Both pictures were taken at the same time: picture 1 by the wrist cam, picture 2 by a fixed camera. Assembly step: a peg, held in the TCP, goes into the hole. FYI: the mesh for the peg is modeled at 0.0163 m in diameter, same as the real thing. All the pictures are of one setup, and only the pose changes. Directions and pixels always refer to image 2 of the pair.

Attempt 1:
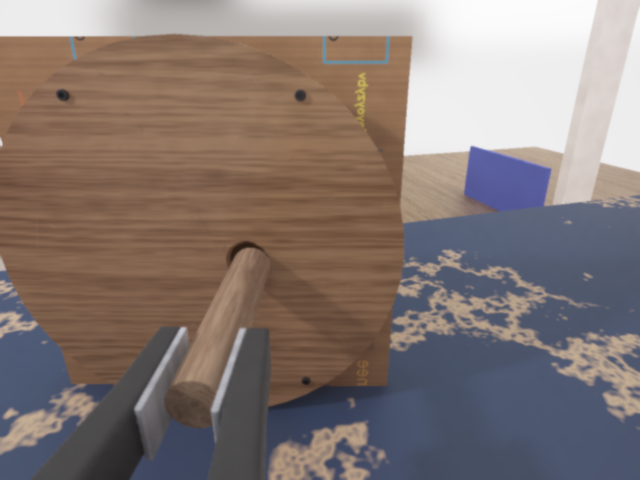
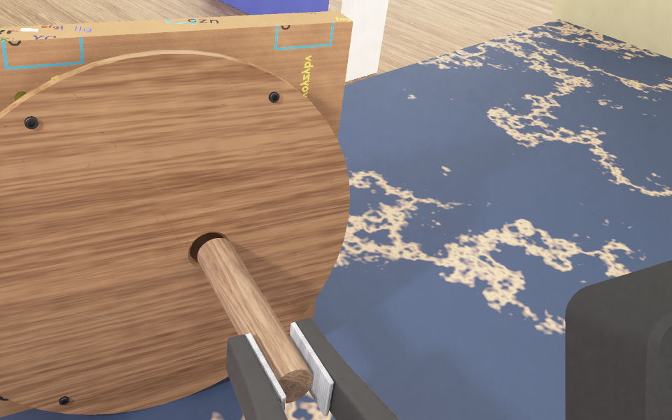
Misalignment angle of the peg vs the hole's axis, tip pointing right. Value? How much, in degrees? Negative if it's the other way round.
1
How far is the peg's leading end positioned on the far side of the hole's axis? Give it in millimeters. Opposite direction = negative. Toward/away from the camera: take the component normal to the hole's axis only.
1.9
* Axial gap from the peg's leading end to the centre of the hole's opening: 1.6 mm

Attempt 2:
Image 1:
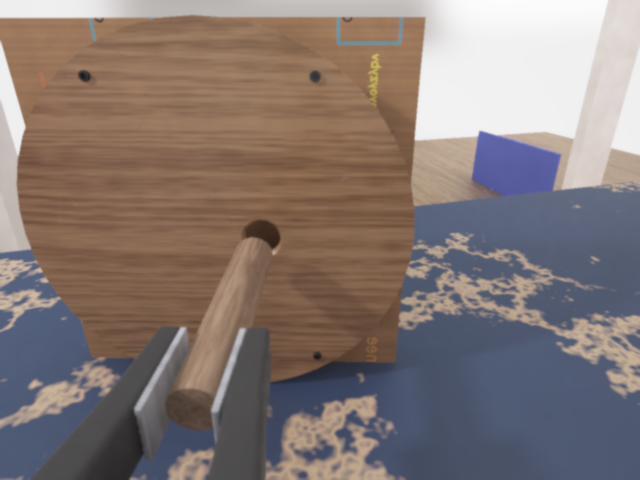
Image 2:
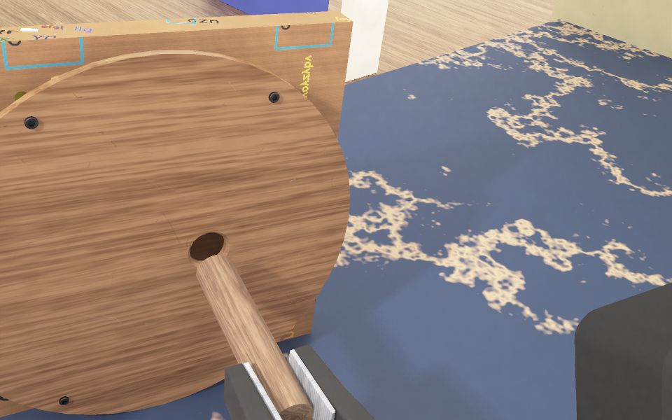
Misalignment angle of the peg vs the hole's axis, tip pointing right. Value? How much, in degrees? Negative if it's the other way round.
2
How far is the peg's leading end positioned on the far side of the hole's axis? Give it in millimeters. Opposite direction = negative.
1.1
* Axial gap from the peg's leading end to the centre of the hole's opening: 11.3 mm

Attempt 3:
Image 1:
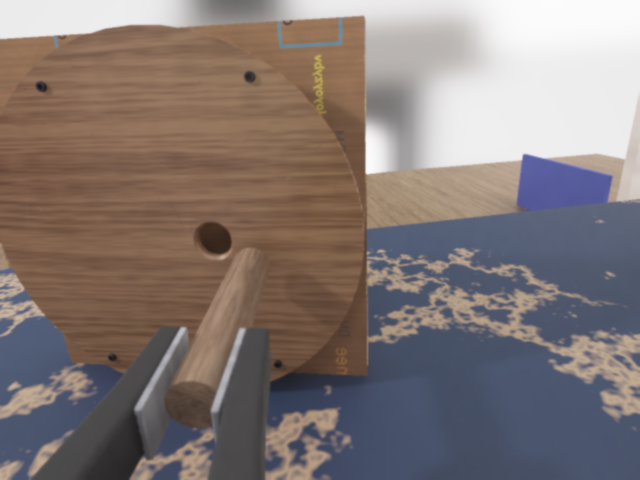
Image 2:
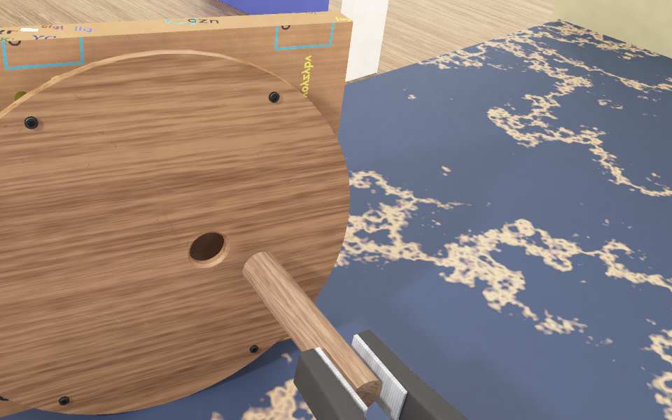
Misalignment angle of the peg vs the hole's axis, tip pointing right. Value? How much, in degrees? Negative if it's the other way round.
-4
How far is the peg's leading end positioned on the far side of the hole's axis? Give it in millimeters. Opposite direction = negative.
16.0
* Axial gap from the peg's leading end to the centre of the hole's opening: 9.0 mm

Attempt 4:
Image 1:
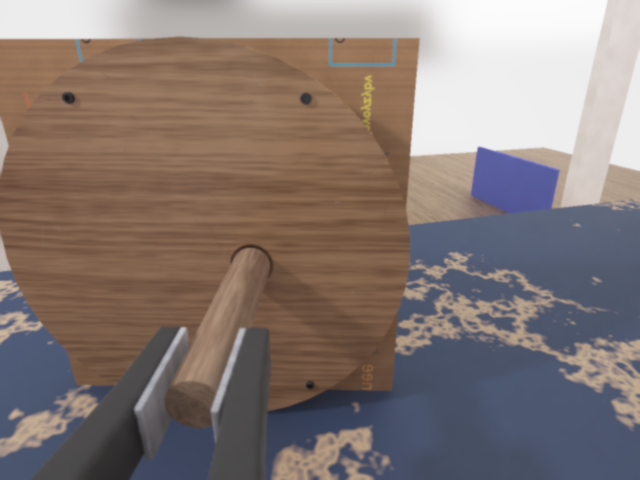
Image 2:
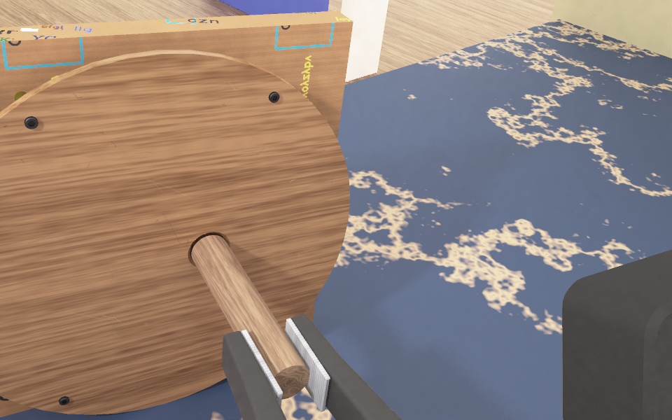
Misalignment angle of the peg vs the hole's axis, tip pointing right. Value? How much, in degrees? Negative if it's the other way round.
0
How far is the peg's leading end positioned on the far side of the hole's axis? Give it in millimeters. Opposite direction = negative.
0.1
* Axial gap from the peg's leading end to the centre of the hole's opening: 0.2 mm

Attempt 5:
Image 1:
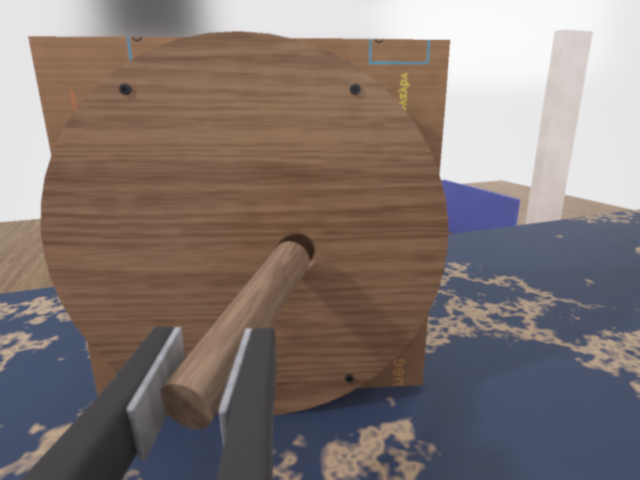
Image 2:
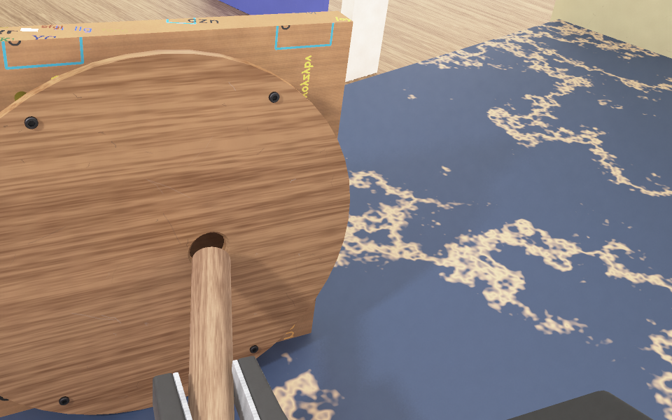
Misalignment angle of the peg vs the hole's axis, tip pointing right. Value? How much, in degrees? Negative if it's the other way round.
21
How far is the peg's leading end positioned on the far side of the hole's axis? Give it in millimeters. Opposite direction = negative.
-1.5
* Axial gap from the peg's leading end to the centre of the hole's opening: 8.0 mm
